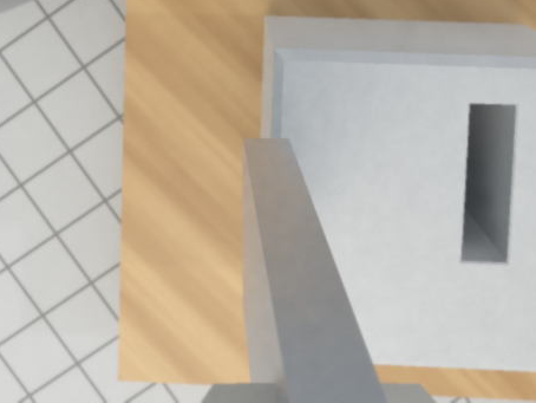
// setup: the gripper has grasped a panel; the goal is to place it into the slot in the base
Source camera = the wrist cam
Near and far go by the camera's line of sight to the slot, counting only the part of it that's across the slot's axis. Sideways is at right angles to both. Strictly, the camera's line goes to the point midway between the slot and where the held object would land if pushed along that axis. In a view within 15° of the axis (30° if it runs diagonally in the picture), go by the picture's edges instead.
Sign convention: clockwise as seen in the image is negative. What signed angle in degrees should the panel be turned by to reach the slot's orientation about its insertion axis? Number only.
-2

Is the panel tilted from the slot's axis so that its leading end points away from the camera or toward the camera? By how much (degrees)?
toward, 1 deg

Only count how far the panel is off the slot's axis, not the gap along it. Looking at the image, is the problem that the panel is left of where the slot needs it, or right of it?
It's left of it.

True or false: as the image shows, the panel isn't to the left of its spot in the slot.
False

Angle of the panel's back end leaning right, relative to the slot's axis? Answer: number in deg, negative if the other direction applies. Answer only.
2

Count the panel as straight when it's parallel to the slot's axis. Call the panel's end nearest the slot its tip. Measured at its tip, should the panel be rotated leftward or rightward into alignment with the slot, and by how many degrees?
Rightward, 2°

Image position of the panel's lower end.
[265, 220]

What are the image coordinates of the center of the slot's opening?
[488, 184]

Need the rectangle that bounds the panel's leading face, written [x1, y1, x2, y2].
[242, 137, 288, 301]

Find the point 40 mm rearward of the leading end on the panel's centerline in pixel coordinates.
[297, 381]

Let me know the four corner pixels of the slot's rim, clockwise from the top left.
[470, 103], [516, 105], [507, 263], [461, 261]

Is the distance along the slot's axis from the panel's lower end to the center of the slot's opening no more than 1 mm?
no

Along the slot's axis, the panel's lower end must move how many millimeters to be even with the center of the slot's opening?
8.1 mm

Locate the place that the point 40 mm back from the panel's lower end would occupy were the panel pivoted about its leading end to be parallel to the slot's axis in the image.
[280, 379]

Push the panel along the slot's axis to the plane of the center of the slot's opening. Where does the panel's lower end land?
[263, 200]
